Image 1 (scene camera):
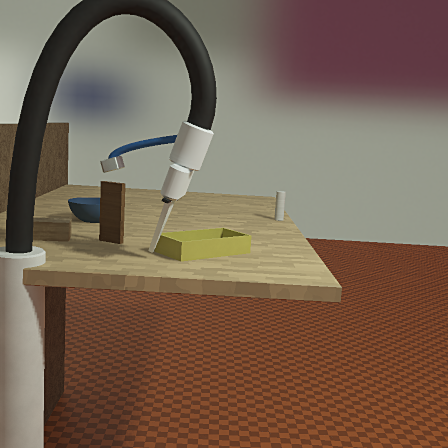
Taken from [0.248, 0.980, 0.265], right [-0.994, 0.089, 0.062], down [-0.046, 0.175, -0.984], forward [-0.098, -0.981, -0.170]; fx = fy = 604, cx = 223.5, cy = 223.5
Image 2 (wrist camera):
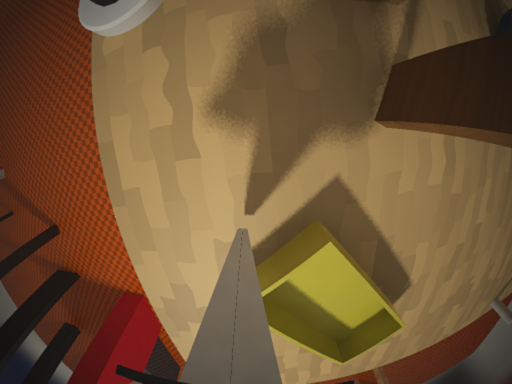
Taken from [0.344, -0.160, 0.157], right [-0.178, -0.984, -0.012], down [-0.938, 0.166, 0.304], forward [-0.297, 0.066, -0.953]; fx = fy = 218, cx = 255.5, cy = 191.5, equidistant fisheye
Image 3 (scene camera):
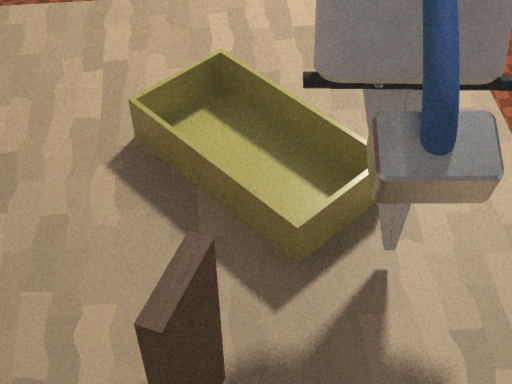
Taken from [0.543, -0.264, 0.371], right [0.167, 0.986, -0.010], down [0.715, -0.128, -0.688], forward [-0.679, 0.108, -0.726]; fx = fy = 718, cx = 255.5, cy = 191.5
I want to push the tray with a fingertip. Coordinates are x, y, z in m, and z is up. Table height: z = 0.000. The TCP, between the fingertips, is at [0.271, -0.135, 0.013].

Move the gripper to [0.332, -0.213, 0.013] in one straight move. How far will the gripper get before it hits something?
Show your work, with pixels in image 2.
Path of the gripper's tip: [242, 231] to [338, 131]
Height above the table: 0.013 m to 0.013 m
Nothing is in the way.
Answer: All the way

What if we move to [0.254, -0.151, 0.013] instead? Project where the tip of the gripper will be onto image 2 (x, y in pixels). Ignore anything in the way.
[266, 247]

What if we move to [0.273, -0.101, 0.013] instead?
[198, 234]

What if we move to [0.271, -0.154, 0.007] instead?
[267, 224]
